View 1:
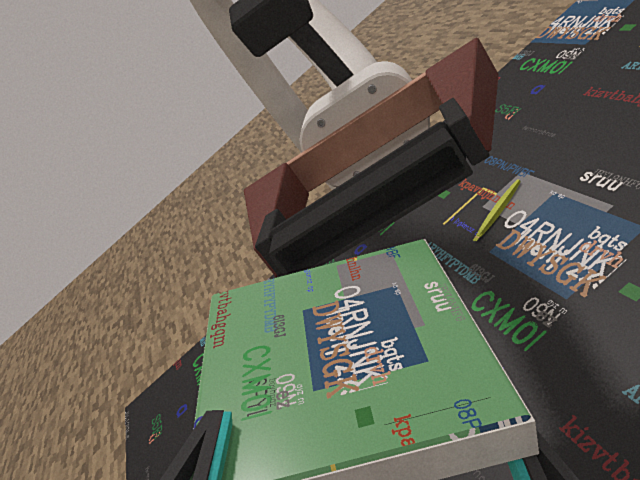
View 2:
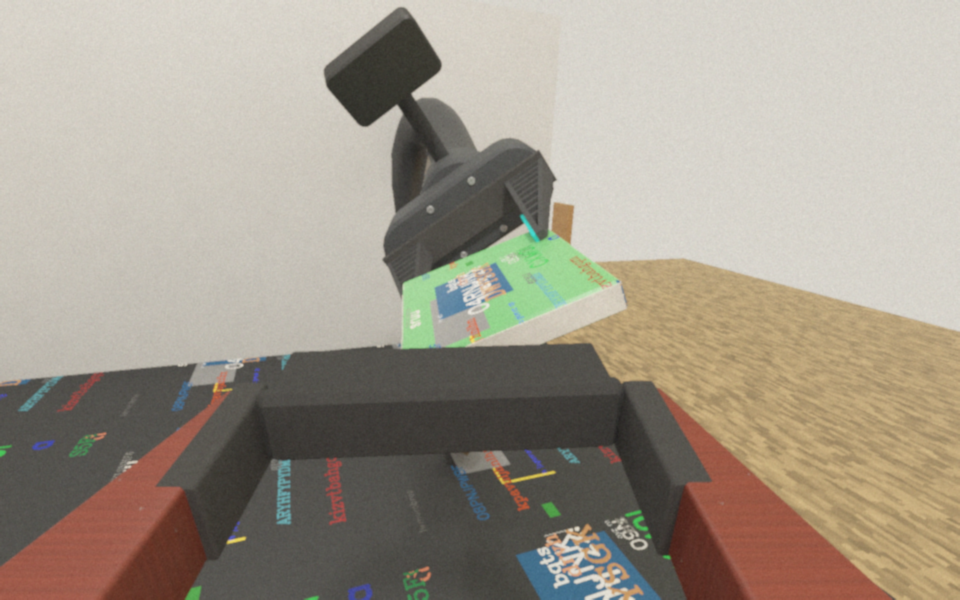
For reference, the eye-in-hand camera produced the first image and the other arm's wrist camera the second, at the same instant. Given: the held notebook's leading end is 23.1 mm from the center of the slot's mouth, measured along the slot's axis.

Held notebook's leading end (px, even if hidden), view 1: (321, 279)
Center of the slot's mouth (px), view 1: (367, 215)
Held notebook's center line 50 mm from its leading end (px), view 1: (337, 361)
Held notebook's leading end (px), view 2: (516, 340)
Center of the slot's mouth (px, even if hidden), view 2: (445, 372)
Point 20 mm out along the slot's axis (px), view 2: (445, 338)
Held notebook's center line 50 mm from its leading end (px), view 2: (491, 291)
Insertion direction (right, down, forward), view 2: [0.06, 0.41, -0.91]
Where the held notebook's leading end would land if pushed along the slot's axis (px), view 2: (527, 378)
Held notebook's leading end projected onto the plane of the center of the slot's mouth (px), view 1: (321, 252)
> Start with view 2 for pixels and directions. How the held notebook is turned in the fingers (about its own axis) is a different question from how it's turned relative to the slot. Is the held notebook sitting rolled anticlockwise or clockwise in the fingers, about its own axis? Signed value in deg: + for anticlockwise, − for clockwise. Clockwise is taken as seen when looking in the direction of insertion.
+14
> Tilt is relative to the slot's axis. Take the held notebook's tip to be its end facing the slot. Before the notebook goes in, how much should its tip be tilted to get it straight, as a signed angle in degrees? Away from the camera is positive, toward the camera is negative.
+4°
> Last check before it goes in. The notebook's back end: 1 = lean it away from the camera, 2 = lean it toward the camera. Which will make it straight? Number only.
2
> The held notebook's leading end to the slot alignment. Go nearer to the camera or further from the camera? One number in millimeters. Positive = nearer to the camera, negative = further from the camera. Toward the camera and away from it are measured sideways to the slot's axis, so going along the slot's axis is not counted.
+5.9
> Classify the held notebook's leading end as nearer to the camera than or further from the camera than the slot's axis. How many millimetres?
Further, 5.9 mm
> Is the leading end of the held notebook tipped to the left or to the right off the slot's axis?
Right
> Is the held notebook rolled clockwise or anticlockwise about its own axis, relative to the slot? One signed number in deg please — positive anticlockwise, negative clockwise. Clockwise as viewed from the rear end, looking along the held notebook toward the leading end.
-20
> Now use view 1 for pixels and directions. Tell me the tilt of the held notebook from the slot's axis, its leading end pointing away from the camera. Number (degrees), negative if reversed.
-1
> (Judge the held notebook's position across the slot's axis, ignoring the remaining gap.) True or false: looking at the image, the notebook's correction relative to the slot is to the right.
True
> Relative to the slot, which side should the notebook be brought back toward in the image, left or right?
Right
